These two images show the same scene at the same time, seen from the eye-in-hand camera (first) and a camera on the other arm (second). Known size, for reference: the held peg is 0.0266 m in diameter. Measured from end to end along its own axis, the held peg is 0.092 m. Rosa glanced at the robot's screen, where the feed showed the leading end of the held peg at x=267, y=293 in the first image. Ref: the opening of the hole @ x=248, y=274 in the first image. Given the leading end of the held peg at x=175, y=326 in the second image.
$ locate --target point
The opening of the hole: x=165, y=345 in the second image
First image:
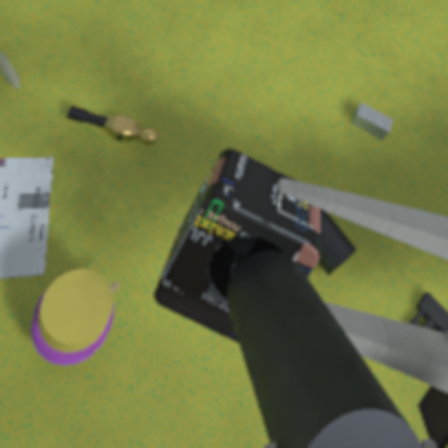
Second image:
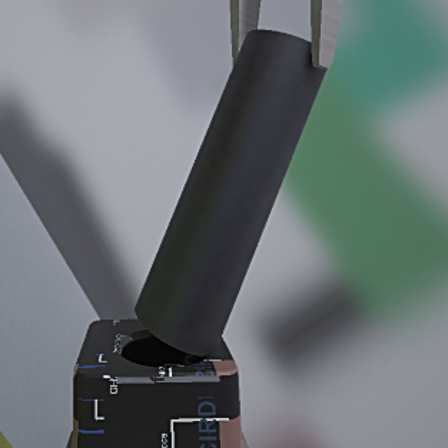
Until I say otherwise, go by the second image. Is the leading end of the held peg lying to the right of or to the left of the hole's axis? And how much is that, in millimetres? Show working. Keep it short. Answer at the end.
Leading end at x=175, y=326, hole at x=165, y=345
Gap along the axis ≈ 7.9 mm
Pushed straight in, it lands at x=175, y=354
Its miss has a component of 10.6 px right
Scale that way ≈ 3.26 px/mm
Offset = 10.6 / 3.26 = 3.3 mm
Answer: 3.3 mm right

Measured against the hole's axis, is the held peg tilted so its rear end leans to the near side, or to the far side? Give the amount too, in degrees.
5° to the near side

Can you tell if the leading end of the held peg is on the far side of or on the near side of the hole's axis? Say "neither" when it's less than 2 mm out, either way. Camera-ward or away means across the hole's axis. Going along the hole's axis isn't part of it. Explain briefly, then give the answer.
The second image: leading end at x=175, y=326, hole at x=165, y=345
The first image: leading end at x=267, y=293, hole at x=248, y=274
Let g be the gap along the axis, d the offset away from the second image's camera, and s the offset to the right in the second image
s ≈ 3.3 mm
In the second image it looks 5.1 mm out along the axis: 0.94 g + 0.35 d = 5.1
In the first image it looks 7.3 mm across the axis (right is positive): -0.93 d + 0.35 s = 7.3
Solving: g = 7.9 mm, d = -6.6 mm
Answer: Near side

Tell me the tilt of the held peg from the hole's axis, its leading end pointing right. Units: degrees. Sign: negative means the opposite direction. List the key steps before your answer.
Leading end at x=175, y=326
50 mm back along its center line: x=236, y=172
If it were straight, that would be at x=170, y=160
The difference has a component of 64.6 px right
At about 3.17 px/mm, that's 64.6 / 3.17 = 20.4 mm
Its rear end leans asin(20.4 / 50) = 24° that way, so its leading end points left
Answer: -24
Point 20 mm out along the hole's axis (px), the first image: x=239, y=319
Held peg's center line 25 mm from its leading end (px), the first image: x=283, y=327
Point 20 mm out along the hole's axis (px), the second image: x=163, y=278
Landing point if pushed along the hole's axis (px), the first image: x=269, y=276
